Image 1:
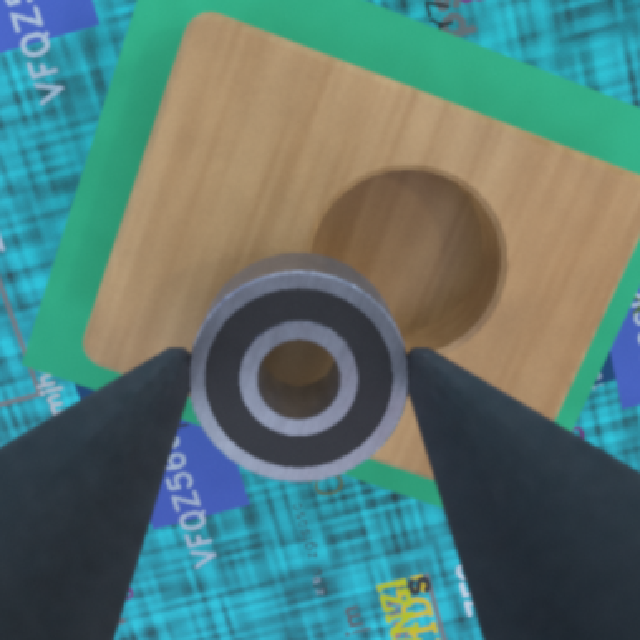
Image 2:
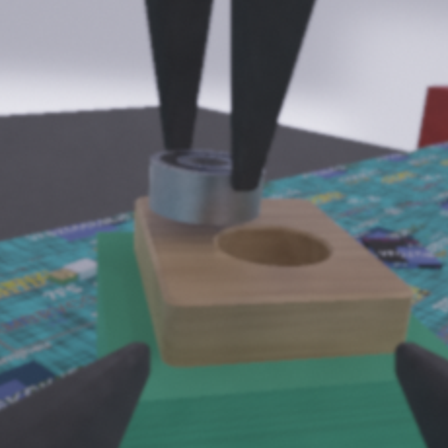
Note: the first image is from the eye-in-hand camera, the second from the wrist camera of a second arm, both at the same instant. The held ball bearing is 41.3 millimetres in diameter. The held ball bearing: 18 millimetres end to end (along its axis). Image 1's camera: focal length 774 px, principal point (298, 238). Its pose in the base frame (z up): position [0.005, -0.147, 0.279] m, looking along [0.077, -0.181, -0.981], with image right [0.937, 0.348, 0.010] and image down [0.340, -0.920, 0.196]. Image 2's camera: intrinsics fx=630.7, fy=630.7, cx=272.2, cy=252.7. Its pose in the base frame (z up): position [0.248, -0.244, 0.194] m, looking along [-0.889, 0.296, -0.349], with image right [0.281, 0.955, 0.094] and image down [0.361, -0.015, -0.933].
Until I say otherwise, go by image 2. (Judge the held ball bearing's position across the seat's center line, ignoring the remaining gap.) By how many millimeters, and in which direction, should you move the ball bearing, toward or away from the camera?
10 mm toward the camera
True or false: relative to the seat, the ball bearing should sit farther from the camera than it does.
False
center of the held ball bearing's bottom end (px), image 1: (298, 349)
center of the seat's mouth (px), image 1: (406, 266)
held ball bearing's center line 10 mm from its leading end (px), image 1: (298, 366)
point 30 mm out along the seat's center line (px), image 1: (430, 305)
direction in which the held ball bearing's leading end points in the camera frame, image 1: [0.00, -0.18, 0.98]
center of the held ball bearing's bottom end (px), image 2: (205, 208)
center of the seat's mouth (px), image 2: (273, 243)
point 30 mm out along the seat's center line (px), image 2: (282, 163)
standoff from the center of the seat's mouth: 8 mm
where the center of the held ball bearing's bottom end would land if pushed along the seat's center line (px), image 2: (203, 229)
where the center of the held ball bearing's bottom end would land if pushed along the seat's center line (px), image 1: (298, 336)
